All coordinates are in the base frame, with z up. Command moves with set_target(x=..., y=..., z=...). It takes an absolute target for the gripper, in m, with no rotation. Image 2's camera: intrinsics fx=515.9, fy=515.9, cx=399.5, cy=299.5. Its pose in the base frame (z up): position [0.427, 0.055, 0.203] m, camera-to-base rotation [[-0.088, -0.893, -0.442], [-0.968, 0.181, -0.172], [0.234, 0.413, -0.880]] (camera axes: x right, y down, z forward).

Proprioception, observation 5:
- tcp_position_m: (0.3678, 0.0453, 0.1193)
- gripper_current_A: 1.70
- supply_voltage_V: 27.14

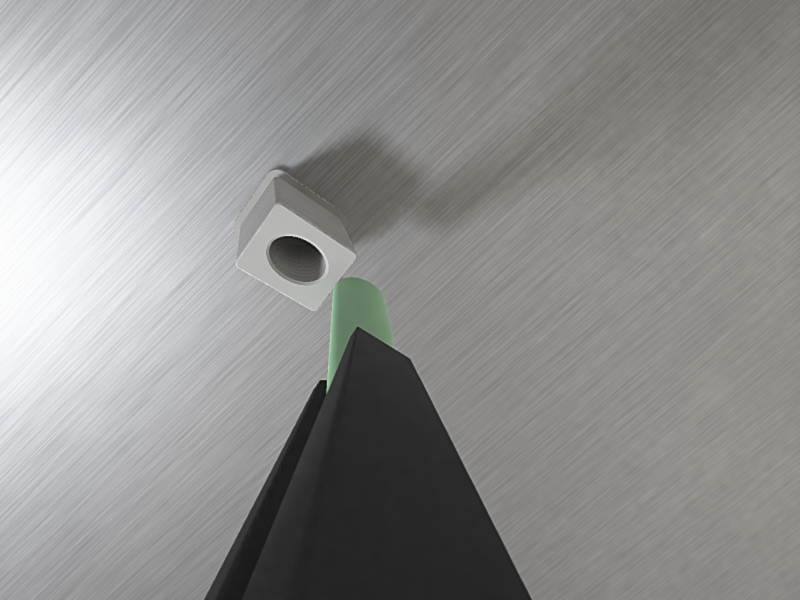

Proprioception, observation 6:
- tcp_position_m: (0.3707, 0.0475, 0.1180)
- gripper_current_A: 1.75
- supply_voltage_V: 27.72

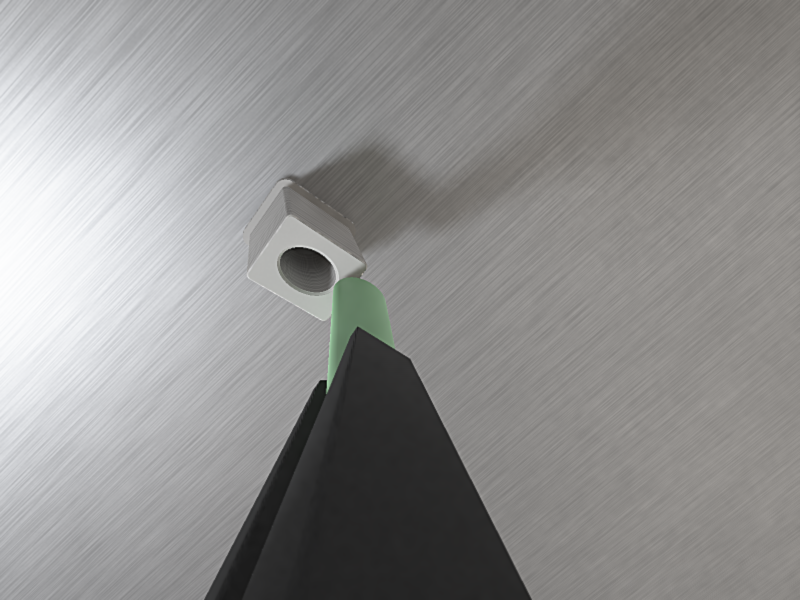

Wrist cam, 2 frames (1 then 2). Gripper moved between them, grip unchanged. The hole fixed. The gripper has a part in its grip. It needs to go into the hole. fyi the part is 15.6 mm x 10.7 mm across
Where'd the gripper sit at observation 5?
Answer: (0.3678, 0.0453, 0.1193)

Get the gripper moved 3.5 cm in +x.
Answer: set_target(x=0.4057, y=0.0475, z=0.1180)
